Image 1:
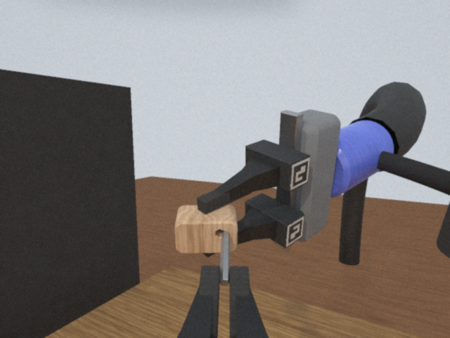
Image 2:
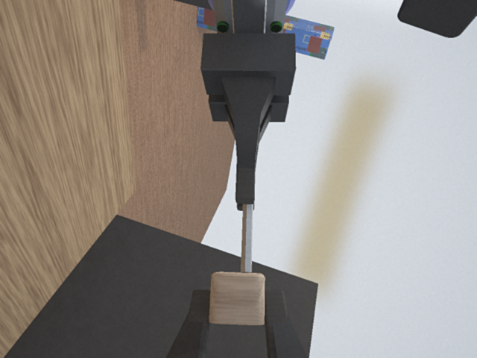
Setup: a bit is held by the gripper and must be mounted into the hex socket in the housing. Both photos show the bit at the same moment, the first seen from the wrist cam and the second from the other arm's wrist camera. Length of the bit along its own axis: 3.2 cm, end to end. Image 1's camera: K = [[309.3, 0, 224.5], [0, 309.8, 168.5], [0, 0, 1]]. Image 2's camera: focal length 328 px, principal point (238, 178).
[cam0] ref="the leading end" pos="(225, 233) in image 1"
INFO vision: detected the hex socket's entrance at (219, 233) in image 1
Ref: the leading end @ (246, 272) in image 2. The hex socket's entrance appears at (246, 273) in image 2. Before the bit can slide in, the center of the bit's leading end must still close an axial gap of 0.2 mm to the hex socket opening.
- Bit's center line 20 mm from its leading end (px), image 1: (225, 262)
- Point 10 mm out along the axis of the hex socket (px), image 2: (246, 245)
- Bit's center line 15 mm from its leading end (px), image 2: (247, 230)
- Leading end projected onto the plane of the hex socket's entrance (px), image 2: (246, 273)
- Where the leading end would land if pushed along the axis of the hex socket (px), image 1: (225, 233)
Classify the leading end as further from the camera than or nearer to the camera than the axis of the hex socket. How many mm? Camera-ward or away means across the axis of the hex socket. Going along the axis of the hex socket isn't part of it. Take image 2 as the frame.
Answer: Nearer, 2.7 mm
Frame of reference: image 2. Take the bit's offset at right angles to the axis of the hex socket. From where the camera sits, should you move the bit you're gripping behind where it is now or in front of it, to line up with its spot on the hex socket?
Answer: Behind
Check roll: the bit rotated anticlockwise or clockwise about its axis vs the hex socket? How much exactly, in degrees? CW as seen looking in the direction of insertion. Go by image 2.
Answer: Unclear from this view: somewhere between 10° anticlockwise and 38° anticlockwise. A closer look or another angle would help.
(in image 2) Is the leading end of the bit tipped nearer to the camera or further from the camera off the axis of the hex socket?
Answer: Nearer
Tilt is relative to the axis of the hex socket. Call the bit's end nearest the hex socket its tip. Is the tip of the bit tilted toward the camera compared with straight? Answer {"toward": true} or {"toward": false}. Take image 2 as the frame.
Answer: {"toward": true}
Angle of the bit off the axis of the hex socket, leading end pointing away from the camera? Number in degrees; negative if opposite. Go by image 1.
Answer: 0
